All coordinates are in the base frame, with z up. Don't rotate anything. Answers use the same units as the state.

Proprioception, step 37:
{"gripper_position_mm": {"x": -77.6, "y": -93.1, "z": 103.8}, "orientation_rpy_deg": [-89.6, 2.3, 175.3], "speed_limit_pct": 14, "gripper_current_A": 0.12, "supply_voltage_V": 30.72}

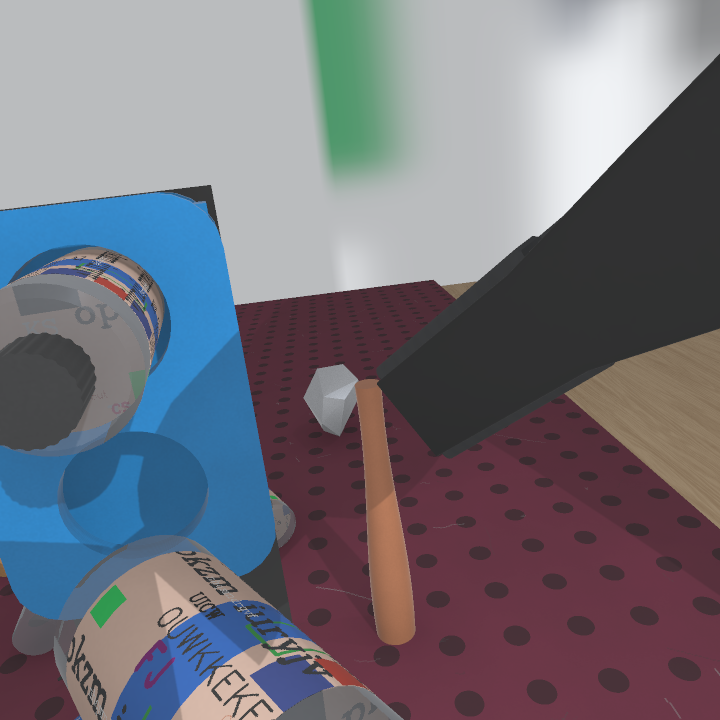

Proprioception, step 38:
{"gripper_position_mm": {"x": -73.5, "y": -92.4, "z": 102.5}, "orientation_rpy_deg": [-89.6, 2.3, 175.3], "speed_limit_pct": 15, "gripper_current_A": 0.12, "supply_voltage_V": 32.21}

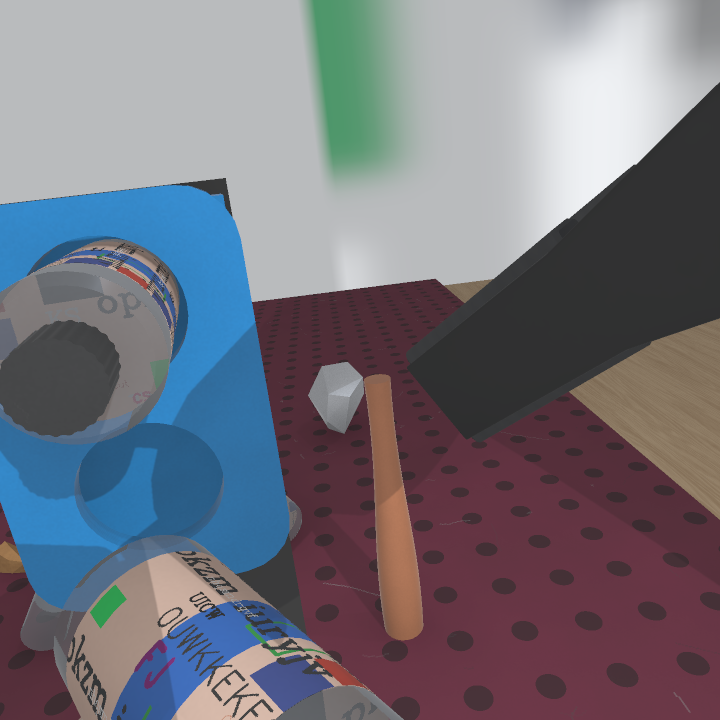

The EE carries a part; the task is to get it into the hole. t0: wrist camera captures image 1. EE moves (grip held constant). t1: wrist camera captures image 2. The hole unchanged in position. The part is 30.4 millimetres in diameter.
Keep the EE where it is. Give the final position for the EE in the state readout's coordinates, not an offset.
{"x": -73.5, "y": -92.4, "z": 102.5}
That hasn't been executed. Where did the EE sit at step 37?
{"x": -77.6, "y": -93.1, "z": 103.8}
